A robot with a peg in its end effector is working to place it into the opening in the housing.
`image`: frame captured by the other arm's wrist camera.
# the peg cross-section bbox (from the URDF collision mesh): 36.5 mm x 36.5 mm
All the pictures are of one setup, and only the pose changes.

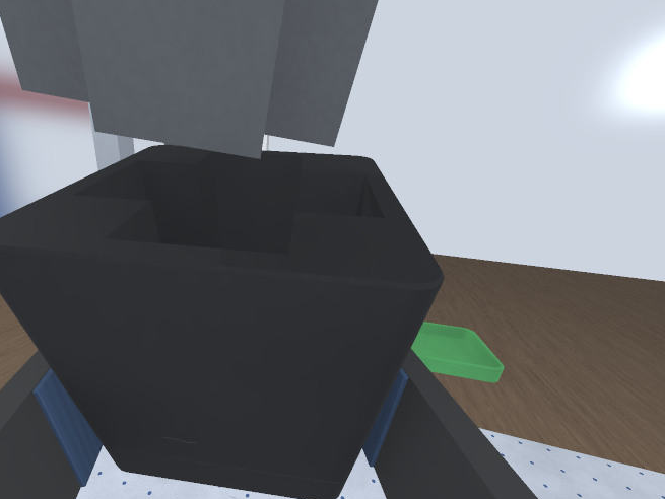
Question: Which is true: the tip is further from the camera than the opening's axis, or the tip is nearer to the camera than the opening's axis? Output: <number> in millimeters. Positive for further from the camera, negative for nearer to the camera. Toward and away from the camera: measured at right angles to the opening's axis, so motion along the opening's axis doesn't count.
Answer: 4.6
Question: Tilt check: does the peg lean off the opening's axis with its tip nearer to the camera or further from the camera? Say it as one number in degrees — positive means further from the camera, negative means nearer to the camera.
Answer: 4
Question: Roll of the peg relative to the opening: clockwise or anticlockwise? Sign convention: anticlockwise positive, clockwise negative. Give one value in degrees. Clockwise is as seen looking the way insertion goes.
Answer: 13
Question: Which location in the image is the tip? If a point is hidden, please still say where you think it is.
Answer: [198, 109]

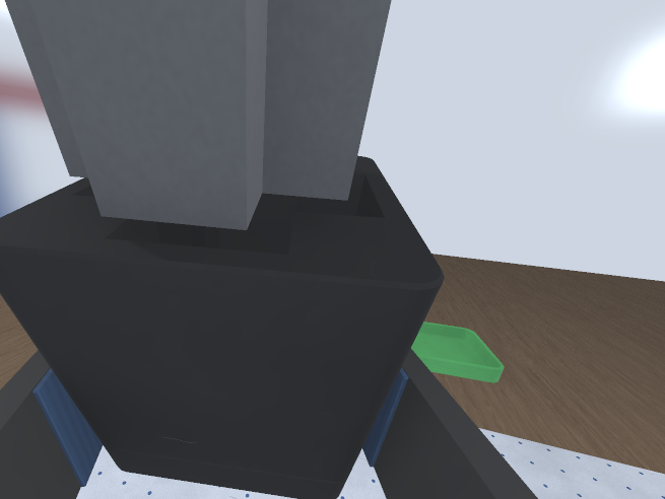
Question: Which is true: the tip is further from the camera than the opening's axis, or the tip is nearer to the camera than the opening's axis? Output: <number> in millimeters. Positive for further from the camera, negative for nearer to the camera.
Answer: 1.2
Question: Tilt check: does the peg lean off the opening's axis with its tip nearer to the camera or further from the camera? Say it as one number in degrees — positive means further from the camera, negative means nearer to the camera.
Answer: 1
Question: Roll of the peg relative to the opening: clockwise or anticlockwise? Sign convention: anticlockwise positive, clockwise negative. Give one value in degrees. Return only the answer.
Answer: 0
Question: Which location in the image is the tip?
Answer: [218, 171]
